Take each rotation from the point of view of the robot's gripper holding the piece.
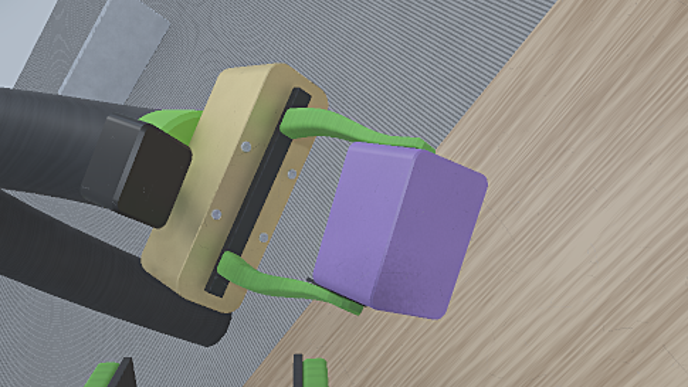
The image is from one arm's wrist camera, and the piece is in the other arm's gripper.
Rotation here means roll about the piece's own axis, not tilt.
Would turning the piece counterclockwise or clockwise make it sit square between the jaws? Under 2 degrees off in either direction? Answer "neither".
Counterclockwise
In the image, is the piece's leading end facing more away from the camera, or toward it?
Toward
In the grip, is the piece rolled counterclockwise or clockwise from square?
Clockwise
